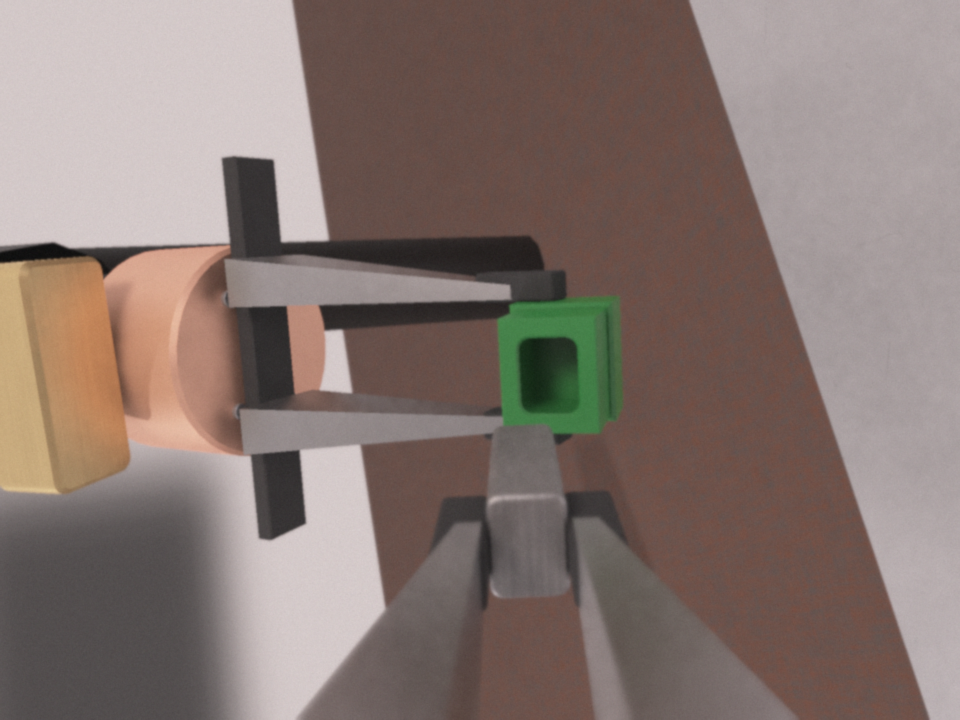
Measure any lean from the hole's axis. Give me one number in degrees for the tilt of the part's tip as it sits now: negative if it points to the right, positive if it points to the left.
+13°

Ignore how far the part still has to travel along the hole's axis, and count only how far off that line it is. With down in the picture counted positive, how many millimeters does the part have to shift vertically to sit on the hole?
-11.7 mm
